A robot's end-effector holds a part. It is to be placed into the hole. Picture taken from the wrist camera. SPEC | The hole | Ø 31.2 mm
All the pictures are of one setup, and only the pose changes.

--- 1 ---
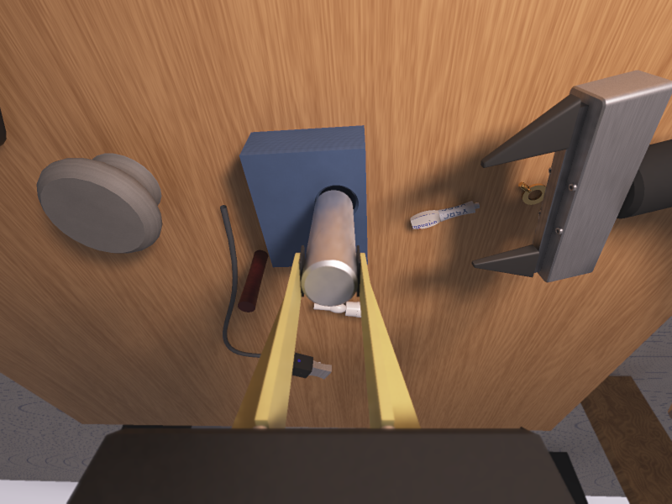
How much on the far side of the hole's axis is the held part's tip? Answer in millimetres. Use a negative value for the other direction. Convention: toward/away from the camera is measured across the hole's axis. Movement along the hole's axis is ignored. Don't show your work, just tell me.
-1
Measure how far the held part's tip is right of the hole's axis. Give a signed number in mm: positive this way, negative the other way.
-2

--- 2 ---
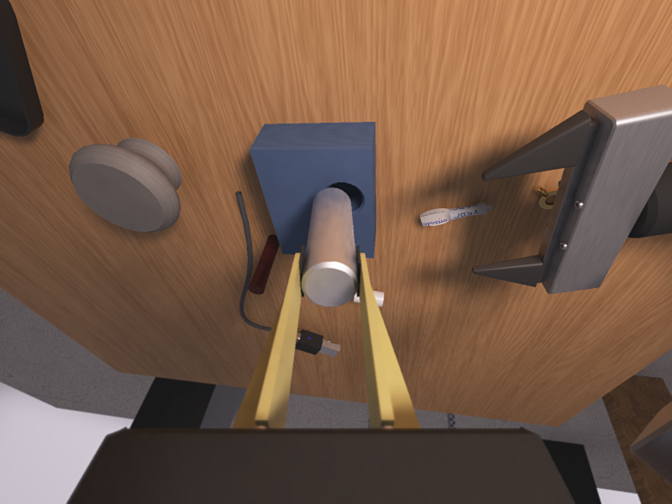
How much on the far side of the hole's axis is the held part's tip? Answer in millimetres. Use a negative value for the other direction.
-3
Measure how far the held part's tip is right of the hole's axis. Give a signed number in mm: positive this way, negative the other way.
-8

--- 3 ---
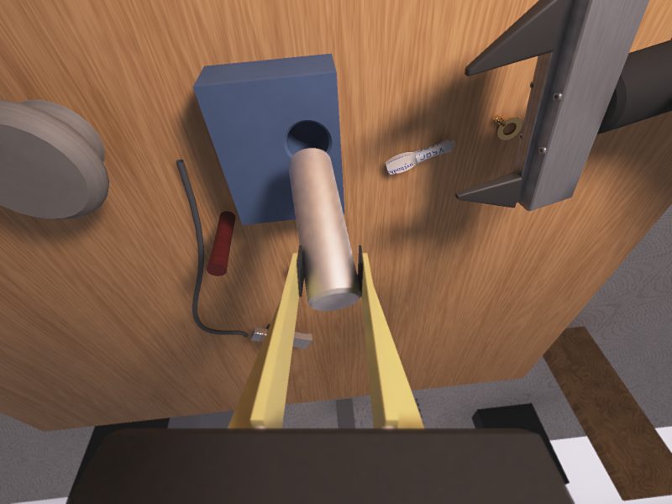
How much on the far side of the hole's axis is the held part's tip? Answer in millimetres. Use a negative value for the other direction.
3
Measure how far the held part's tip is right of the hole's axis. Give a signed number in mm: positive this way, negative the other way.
0

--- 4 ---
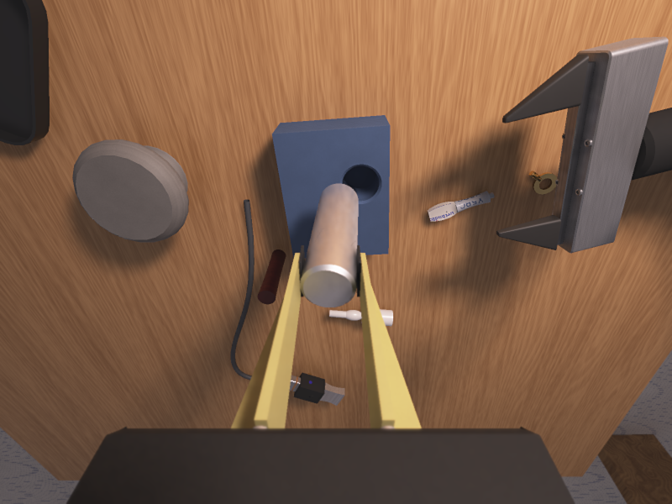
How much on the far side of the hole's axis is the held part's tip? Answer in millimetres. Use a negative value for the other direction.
1
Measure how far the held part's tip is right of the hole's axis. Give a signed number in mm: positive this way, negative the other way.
-18

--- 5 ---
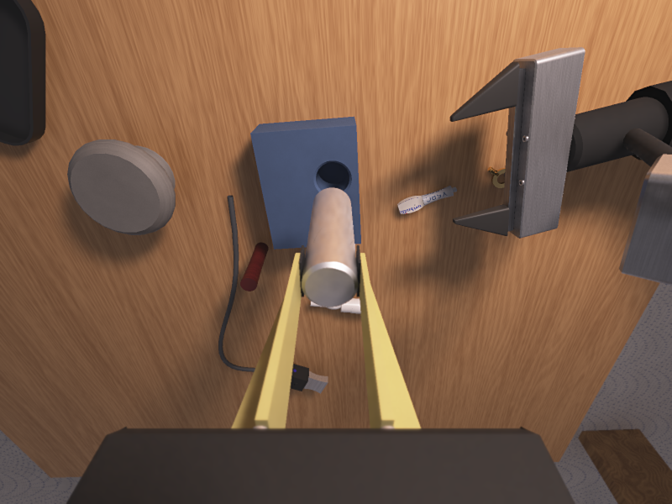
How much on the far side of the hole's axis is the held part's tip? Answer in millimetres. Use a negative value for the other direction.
0
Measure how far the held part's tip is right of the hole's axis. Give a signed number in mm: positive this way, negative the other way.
0
